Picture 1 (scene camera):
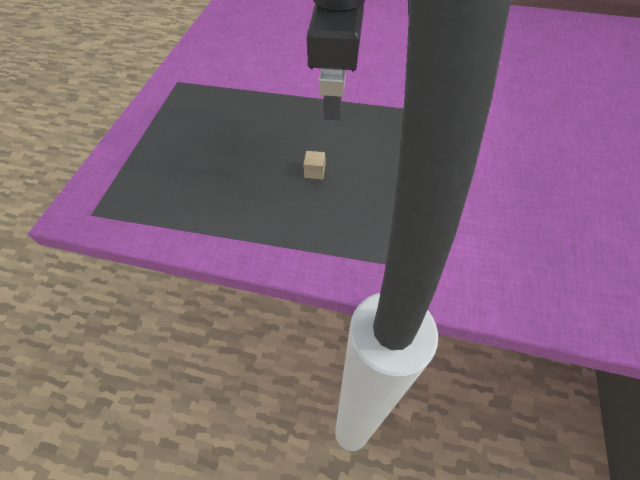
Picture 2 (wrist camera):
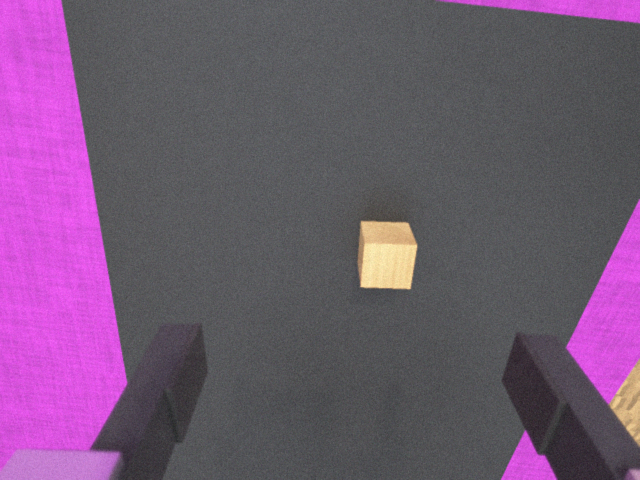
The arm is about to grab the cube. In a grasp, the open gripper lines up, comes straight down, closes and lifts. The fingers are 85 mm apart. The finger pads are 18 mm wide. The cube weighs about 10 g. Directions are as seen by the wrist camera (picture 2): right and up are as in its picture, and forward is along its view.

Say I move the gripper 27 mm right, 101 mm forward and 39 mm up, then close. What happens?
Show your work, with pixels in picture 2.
Open fingertips: (309, 224) and (469, 228)
Their height above the table: 7 mm
Way in: clear.
The fingers overlap it by 18 mm from their tips.
Width at the pads: 25 mm
Once gripped, the pads press on it head-on.
Weight: about 10 g
Center of mass: (384, 254), 11 mm horizontally from the middle of where it's gripped
The pads can hold that.
Answer: It's held firmly, and lifts cleanly.

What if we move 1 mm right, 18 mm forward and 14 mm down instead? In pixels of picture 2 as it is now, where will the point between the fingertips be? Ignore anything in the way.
(353, 380)

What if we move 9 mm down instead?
(356, 385)

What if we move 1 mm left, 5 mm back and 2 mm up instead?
(354, 350)

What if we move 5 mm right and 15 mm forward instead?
(367, 338)
